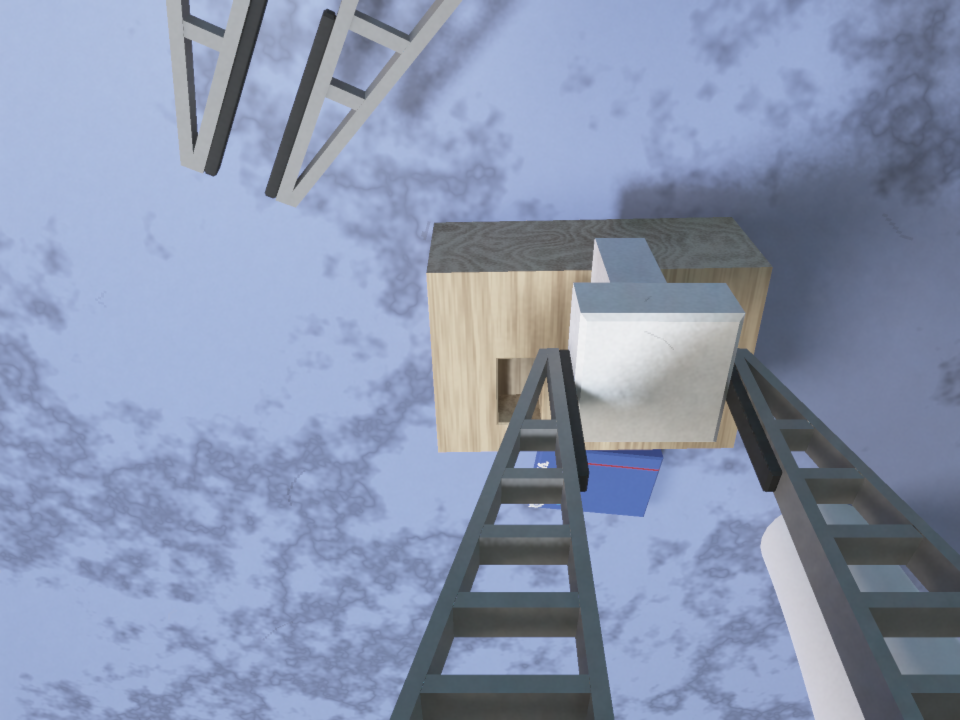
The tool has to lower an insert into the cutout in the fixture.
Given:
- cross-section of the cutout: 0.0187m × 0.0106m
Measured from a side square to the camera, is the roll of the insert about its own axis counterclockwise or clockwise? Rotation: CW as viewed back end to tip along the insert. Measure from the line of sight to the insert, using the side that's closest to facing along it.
Clockwise
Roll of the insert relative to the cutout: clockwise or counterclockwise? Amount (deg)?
Clockwise, 1 deg
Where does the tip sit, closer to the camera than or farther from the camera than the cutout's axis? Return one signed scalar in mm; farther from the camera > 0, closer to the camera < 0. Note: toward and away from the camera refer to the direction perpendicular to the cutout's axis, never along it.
-27.4
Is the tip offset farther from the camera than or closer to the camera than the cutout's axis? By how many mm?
Closer, 27.4 mm
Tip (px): [615, 278]
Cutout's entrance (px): [520, 392]
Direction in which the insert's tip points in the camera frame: [0.00, -0.53, 0.85]
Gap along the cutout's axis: 4.9 mm
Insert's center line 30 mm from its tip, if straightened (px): [642, 354]
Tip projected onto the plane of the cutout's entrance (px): [611, 268]
